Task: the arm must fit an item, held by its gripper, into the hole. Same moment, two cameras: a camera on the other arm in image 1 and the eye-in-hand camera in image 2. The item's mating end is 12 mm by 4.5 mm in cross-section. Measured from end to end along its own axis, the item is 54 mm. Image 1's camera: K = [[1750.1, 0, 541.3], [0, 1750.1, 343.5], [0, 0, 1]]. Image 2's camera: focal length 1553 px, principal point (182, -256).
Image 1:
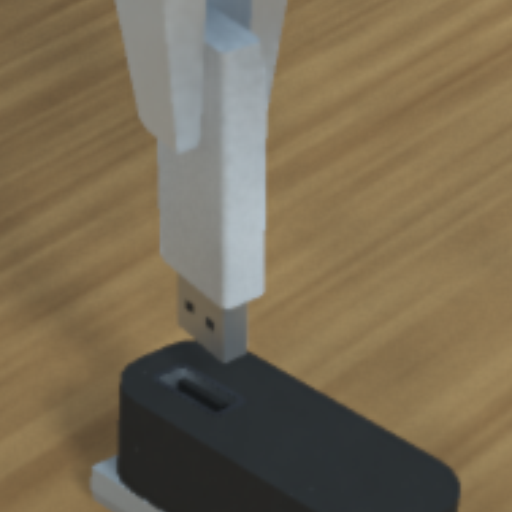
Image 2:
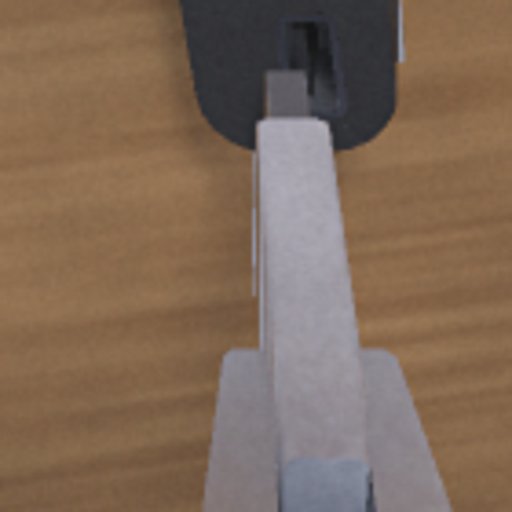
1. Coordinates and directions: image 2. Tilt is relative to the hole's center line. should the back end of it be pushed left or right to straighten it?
left
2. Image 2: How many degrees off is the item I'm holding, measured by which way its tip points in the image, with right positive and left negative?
-7.1°
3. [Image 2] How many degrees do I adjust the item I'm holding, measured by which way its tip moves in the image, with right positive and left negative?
7.1°
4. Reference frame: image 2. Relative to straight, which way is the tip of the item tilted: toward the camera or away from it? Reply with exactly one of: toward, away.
away
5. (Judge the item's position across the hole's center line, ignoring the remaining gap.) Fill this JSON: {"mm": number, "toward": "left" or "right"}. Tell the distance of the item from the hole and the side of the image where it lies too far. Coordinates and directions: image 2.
{"mm": 3, "toward": "left"}
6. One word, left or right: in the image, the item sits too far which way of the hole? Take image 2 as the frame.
left
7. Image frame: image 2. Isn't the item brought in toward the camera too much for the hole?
No
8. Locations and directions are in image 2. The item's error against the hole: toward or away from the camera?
Away
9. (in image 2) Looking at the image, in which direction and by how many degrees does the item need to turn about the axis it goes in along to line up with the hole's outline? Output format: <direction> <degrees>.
counterclockwise 8.4
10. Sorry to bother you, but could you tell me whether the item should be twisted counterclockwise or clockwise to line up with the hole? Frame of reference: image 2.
Counterclockwise
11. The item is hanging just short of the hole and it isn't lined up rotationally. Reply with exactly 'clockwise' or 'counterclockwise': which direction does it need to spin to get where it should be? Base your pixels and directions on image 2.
counterclockwise
